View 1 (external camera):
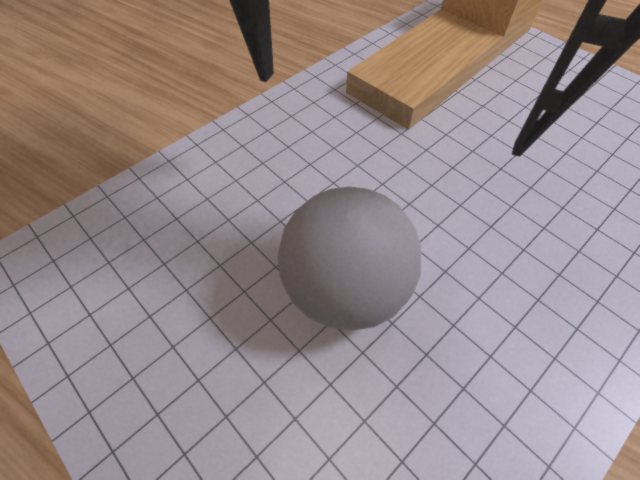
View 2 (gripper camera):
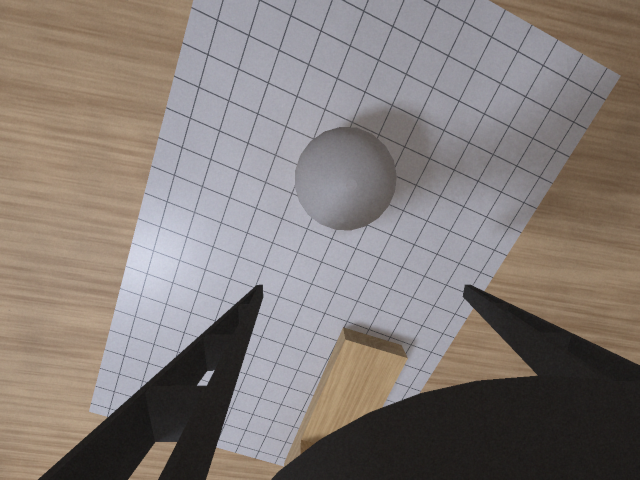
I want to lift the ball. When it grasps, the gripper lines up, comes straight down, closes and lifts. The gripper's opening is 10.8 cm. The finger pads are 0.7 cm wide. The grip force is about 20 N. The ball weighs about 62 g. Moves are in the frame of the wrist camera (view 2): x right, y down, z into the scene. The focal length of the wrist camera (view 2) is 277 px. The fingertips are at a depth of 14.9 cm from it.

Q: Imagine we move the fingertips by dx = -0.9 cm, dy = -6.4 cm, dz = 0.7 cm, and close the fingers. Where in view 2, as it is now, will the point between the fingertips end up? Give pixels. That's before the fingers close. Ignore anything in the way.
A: (347, 175)

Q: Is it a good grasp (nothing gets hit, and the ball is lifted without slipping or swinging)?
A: Yes.

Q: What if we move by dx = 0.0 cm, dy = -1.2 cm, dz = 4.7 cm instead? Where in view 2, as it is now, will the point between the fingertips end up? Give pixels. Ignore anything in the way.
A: (353, 261)

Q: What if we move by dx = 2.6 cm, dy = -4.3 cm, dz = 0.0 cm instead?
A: (412, 209)
